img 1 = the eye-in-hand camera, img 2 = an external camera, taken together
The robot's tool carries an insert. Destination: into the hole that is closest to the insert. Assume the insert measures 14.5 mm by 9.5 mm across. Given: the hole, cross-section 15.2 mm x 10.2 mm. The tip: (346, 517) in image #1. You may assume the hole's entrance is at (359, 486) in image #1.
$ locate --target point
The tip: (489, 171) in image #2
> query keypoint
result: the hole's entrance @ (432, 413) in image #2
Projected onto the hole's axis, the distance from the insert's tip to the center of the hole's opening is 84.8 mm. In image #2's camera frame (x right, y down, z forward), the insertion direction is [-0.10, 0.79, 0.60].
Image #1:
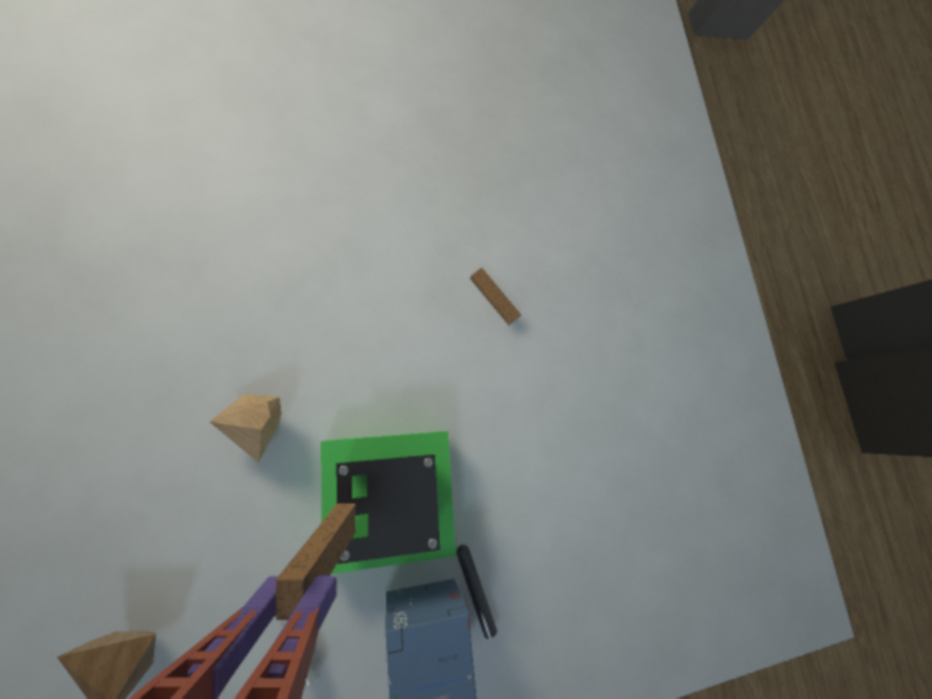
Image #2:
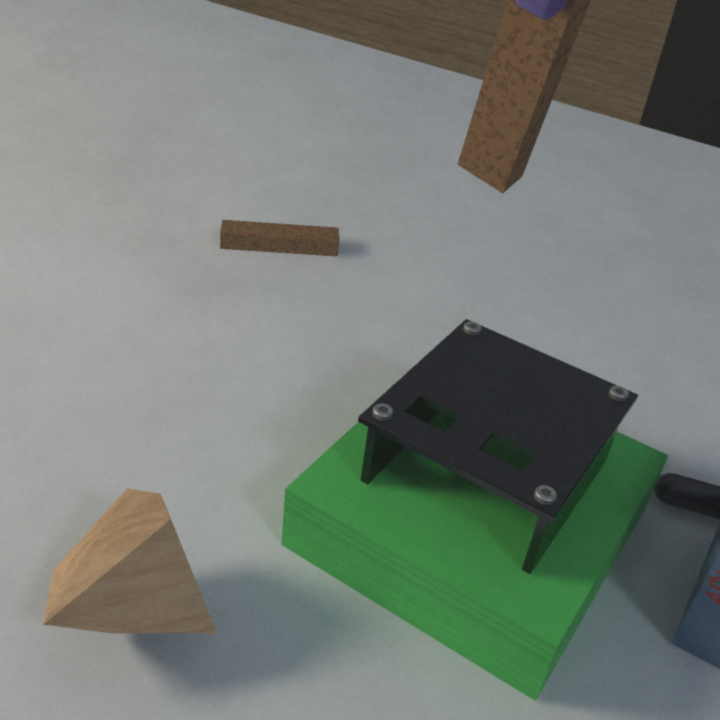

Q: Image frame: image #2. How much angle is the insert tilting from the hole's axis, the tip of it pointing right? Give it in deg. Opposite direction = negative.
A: -6
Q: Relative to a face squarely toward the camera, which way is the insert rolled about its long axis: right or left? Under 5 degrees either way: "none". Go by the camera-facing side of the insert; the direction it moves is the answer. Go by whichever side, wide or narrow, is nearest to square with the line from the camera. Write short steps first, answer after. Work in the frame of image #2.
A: Across its tip, its midline runs from (467, 157) to (512, 186)
Square to the camera, that would run from (463, 162) to (516, 180)
So it's rolled about 21° left
Final answer: Left
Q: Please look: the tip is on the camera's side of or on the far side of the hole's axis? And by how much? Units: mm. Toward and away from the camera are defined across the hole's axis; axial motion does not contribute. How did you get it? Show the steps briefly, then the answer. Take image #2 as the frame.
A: Tip at (489, 171), hole at (432, 413)
Gap along the axis ≈ 84.8 mm
Pushed straight in, it lands at (439, 416)
Its miss has a component of 1.7 px towards the camera
Scale that way ≈ 2.02 px/mm
Offset = 1.7 / 2.02 = 0.8 mm
Final answer: Camera's side, 0.8 mm
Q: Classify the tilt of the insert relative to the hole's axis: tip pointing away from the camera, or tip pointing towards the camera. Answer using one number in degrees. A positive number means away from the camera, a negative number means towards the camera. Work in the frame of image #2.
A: 15
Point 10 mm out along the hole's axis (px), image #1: (358, 488)
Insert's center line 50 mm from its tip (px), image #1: (304, 578)
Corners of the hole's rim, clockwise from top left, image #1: (351, 476), (366, 474), (367, 496), (352, 498)
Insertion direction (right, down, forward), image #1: [-0.19, 0.19, 0.96]
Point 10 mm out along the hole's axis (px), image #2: (437, 389)
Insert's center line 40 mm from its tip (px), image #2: (536, 36)
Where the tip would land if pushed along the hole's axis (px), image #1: (359, 490)
